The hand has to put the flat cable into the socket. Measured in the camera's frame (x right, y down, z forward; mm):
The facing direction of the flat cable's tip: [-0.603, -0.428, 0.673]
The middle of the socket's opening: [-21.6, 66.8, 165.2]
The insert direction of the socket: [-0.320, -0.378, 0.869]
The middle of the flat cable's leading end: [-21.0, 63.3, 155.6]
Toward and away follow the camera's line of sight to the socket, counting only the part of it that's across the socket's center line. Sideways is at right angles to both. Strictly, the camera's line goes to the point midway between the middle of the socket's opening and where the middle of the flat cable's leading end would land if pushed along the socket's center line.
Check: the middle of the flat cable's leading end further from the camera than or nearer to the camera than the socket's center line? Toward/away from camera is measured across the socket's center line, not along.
Nearer
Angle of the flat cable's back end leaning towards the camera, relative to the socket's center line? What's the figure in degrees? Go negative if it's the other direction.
-10
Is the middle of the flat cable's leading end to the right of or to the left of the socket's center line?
Left
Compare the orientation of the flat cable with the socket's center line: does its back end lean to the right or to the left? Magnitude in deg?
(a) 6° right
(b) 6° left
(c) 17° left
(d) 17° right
d
